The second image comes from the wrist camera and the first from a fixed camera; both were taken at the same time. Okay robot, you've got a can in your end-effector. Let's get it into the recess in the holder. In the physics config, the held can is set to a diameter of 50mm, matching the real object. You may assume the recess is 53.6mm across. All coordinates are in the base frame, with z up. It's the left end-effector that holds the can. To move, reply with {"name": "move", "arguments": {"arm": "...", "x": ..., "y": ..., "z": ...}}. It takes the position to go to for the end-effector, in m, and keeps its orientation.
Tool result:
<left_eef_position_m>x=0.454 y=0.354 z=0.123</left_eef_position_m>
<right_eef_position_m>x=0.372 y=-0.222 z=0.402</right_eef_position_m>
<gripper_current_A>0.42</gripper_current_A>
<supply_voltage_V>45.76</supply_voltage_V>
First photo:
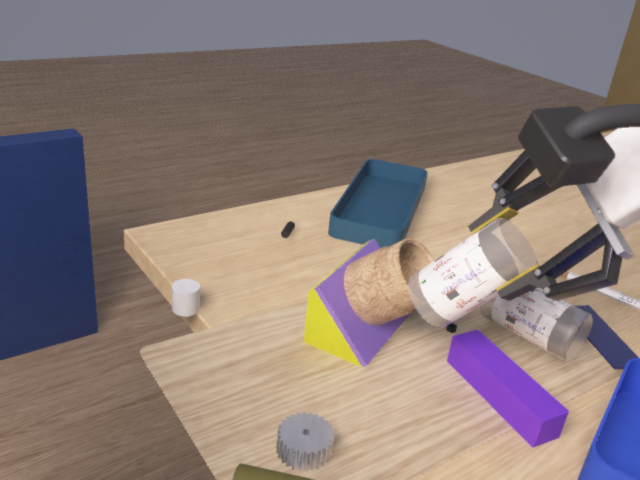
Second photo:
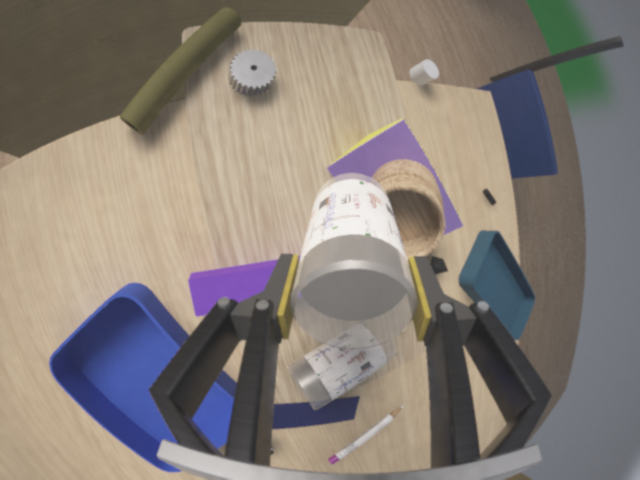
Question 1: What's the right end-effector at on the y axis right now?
-0.222
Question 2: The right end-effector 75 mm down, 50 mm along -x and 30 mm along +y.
{"name": "move", "arguments": {"arm": "right", "x": 0.322, "y": -0.192, "z": 0.327}}
